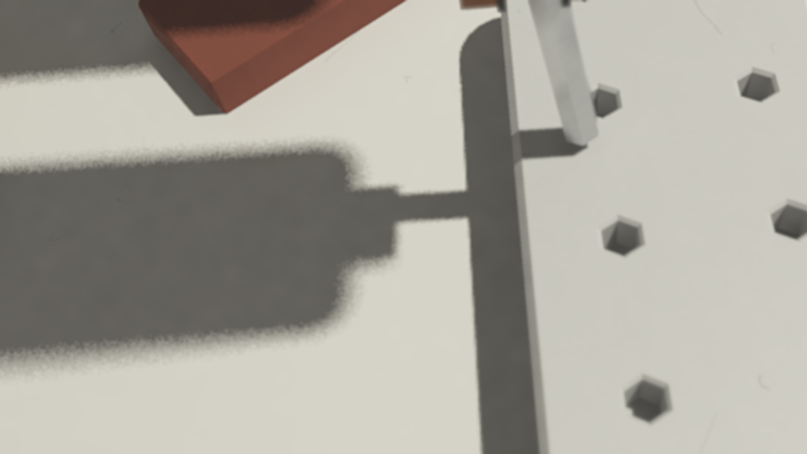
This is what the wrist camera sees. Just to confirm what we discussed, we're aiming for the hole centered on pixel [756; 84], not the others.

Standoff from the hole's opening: 1.8 mm
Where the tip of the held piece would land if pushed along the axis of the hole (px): (582, 140)
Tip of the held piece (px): (582, 132)
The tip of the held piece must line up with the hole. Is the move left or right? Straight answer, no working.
Right
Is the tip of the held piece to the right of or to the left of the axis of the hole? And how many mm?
22.7 mm left
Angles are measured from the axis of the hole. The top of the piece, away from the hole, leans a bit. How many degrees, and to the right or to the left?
9° to the left
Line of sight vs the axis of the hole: 43°
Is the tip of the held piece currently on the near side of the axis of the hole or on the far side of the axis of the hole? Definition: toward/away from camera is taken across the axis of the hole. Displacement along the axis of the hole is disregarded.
Near side
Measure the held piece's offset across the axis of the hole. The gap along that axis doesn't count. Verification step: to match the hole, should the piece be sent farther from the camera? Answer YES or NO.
YES
